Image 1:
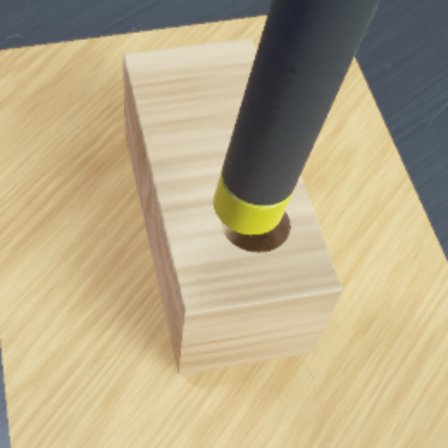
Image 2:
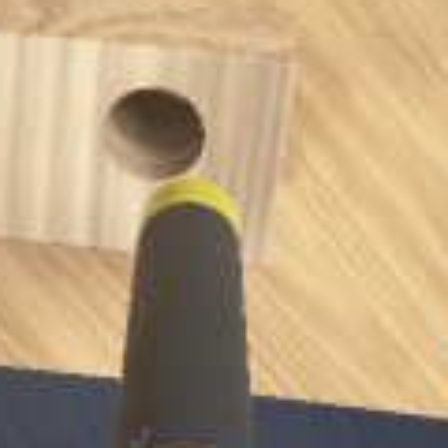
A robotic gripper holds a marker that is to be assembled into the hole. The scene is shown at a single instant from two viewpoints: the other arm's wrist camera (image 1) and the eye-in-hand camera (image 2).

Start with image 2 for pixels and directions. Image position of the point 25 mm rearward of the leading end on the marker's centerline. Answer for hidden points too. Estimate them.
[187, 293]
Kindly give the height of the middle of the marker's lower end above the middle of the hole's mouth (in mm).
16.8
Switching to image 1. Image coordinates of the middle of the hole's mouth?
[255, 223]
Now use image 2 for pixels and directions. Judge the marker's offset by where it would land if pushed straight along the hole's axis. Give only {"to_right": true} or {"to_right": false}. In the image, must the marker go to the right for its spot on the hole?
{"to_right": false}
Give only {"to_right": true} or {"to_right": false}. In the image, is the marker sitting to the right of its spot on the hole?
{"to_right": true}
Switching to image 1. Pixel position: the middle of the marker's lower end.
[247, 207]
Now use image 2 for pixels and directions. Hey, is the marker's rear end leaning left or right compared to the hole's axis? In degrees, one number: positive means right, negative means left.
3
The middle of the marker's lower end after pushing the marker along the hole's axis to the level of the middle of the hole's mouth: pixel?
[197, 177]
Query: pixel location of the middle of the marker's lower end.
[189, 223]
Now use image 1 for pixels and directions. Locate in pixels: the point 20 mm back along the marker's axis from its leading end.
[271, 140]
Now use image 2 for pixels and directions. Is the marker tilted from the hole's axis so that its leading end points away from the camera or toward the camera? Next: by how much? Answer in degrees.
5 degrees away
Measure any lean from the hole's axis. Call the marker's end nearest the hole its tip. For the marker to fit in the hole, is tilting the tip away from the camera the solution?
No
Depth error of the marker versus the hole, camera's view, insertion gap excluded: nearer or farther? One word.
farther
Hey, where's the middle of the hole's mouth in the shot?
[153, 134]
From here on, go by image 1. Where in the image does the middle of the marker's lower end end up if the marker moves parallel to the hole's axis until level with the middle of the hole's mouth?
[237, 255]
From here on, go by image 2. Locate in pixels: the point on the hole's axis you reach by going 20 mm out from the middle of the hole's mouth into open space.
[138, 186]
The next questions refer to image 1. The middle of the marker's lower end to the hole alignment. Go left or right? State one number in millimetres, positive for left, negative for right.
-2.4
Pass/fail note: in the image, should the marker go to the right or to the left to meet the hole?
To the right
